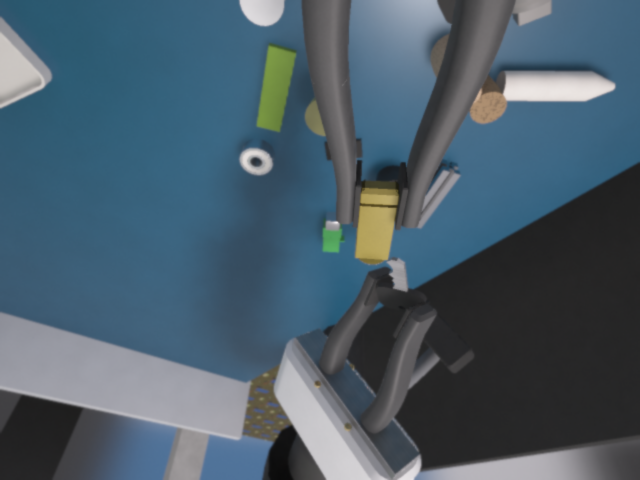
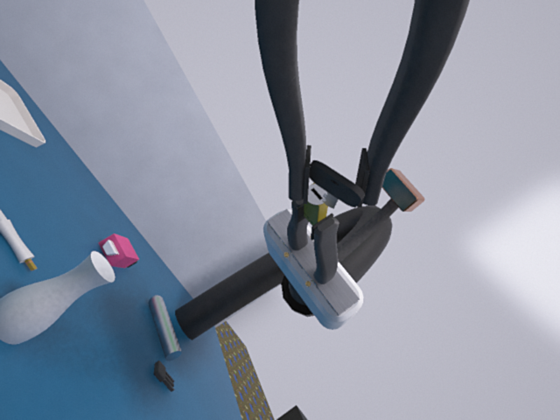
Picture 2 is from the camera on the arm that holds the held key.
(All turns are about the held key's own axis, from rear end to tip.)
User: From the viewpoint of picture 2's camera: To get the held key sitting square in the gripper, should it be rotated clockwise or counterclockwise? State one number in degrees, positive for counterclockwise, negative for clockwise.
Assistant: 31
